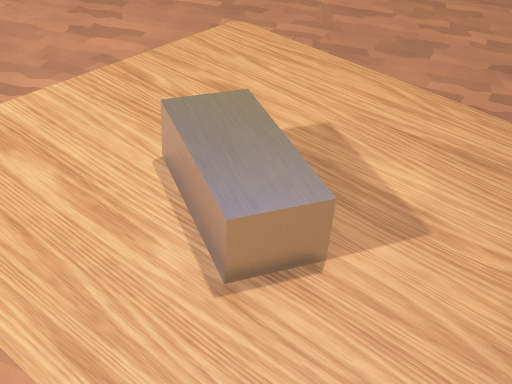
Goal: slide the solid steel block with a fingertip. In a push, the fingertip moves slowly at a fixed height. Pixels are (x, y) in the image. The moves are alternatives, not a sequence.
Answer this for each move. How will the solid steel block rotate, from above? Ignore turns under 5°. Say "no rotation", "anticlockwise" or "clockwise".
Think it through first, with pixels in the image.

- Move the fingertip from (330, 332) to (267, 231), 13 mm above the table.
Center of mass: (237, 174)
The line of the push goes through the center of mass.
That leaves almost no lever to turn it.
Answer: no rotation

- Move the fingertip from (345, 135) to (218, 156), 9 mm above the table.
Center of mass: (237, 174)
Looking along the push, its line passes 26 mm right of the center of mass.
Pushing on the right turns it counterclockwise.
Answer: anticlockwise

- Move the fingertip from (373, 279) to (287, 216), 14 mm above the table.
Center of mass: (237, 174)
The line of the push goes through the center of mass.
That leaves almost no lever to turn it.
Answer: no rotation

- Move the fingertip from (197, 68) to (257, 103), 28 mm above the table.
Center of mass: (237, 174)
Looking along the push, its line passes 35 mm left of the center of mass.
Pushing on the left turns it clockwise.
Answer: clockwise

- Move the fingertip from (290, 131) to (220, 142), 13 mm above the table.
Center of mass: (237, 174)
Looking along the push, its line passes 32 mm right of the center of mass.
Pushing on the right turns it counterclockwise.
Answer: anticlockwise

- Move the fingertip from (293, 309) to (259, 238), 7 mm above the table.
Center of mass: (237, 174)
Looking along the push, its line passes 1 mm left of the center of mass.
That leaves almost no lever to turn it.
Answer: no rotation
